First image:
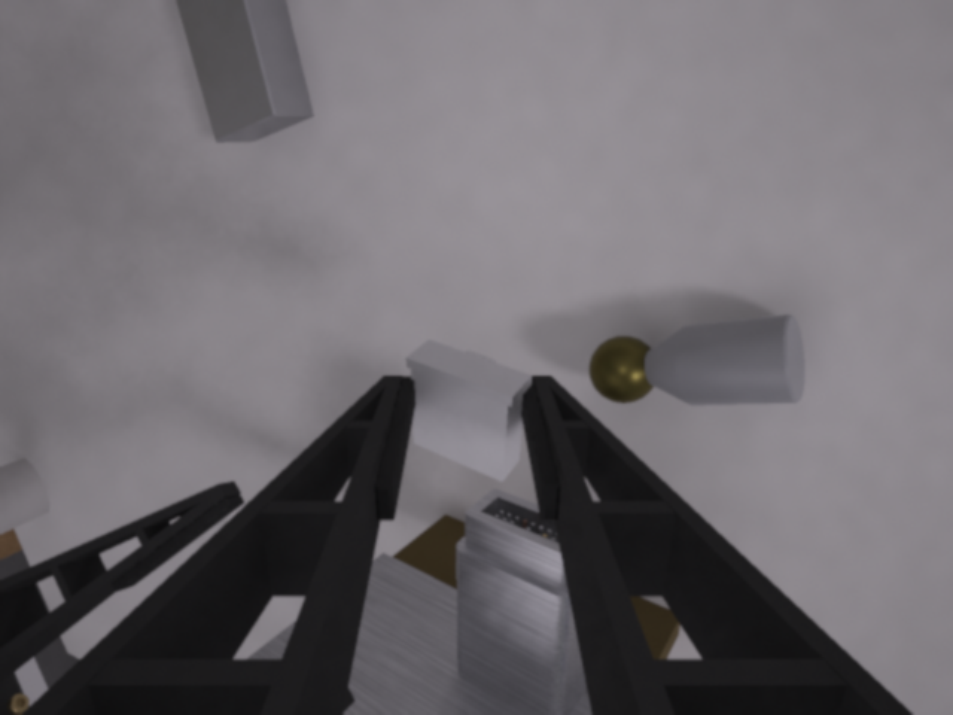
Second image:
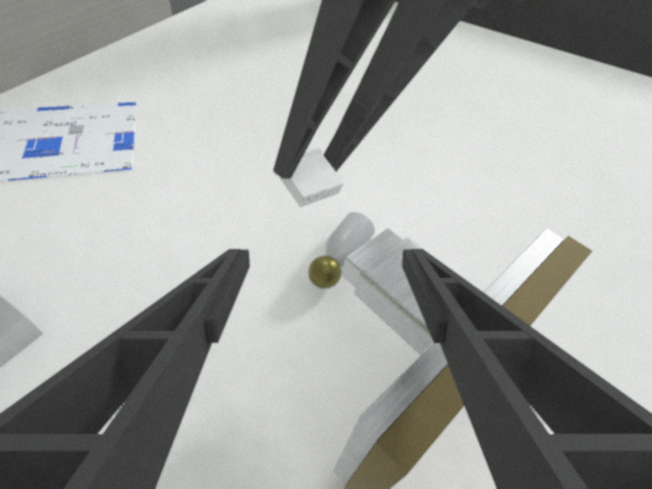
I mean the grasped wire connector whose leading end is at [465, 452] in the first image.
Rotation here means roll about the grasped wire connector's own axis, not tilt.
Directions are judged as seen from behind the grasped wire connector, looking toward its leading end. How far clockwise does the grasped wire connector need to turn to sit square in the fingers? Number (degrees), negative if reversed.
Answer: -31
